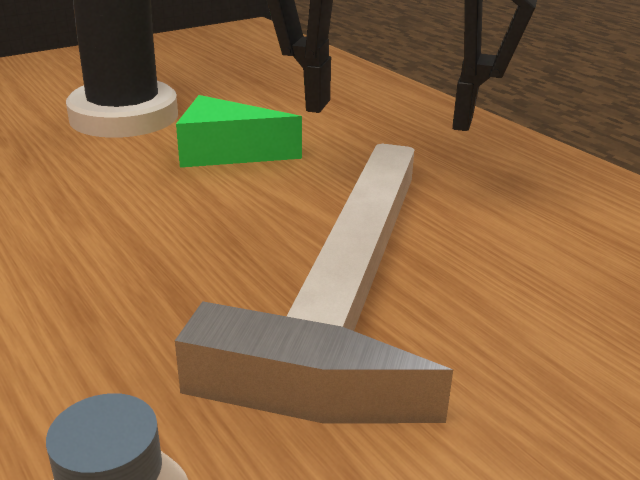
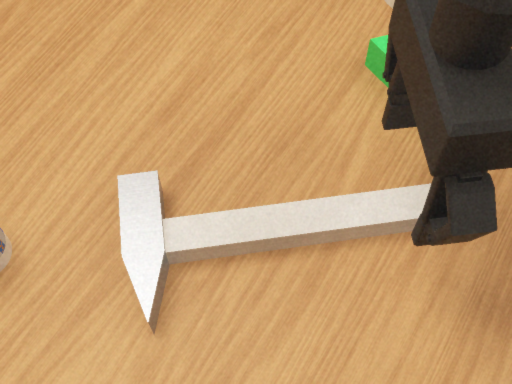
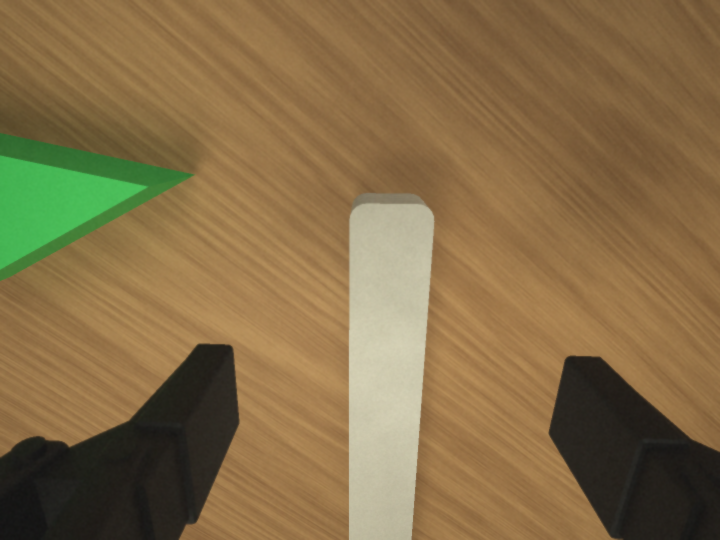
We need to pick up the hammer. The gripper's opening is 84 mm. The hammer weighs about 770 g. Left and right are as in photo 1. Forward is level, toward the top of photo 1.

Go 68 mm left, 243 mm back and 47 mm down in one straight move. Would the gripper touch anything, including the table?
Yes
